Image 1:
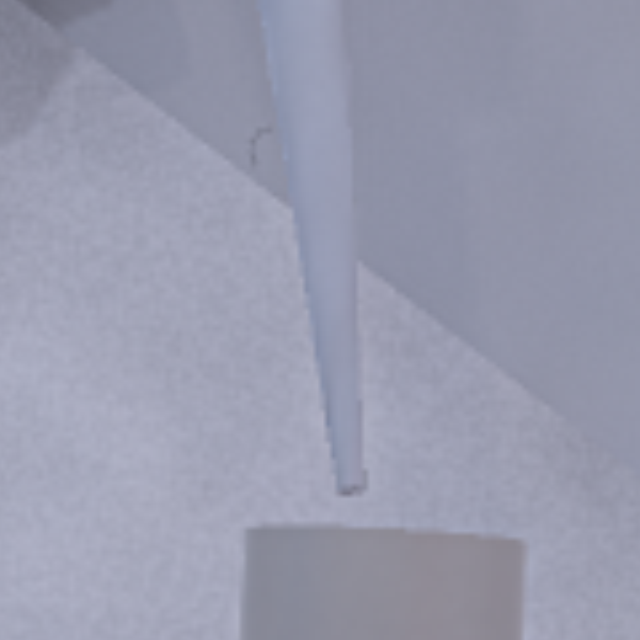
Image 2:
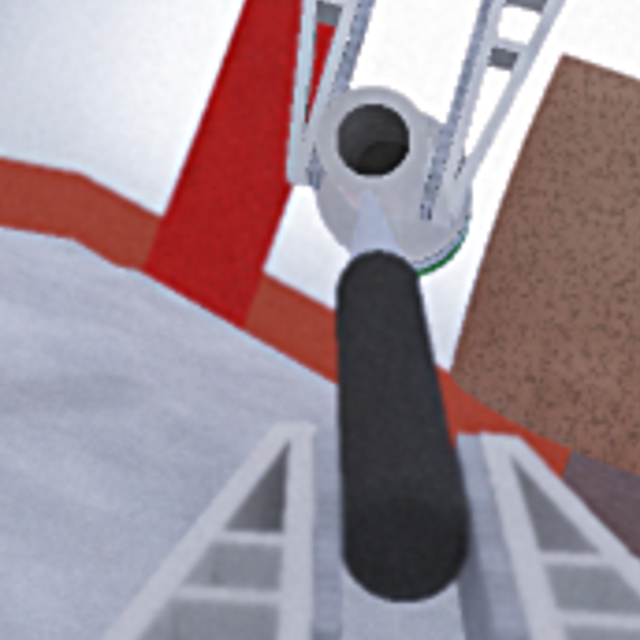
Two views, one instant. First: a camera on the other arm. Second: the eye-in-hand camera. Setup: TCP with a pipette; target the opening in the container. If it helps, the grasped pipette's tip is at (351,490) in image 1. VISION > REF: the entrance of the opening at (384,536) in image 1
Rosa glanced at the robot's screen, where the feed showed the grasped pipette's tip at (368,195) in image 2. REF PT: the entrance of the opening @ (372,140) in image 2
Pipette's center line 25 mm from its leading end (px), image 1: (310,87)
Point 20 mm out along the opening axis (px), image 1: (400,169)
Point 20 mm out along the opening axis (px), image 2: (366,125)
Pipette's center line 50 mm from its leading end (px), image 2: (377,283)
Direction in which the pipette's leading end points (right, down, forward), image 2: [0.07, -0.14, 0.99]
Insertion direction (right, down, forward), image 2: [0.13, 0.12, 0.98]
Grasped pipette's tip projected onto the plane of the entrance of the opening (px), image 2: (369,196)
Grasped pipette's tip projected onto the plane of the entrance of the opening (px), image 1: (348,542)
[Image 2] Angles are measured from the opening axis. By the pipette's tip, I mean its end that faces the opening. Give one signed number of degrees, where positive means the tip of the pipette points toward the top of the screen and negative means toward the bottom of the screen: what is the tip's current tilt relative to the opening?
15
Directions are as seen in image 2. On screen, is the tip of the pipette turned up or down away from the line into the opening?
up
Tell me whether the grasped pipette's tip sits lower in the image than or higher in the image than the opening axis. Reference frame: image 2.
Lower
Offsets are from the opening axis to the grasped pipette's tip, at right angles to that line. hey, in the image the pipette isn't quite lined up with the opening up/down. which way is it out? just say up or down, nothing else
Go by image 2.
down
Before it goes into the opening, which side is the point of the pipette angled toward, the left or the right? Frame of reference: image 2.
It's angled toward the left.
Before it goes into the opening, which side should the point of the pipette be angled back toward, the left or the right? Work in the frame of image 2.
It should be angled back toward the right.
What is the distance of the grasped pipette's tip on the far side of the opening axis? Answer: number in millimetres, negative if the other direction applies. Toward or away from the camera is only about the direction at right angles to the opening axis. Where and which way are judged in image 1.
7.3
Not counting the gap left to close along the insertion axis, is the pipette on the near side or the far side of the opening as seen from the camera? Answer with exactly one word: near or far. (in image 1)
far
